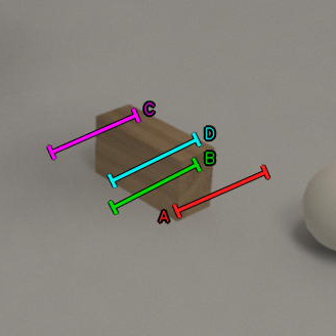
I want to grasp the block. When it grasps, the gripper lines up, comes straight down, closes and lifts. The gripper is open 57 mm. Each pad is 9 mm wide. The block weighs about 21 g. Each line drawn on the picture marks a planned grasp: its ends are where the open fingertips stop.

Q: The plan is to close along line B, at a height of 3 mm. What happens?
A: It's held firmly, and lifts cleanly.
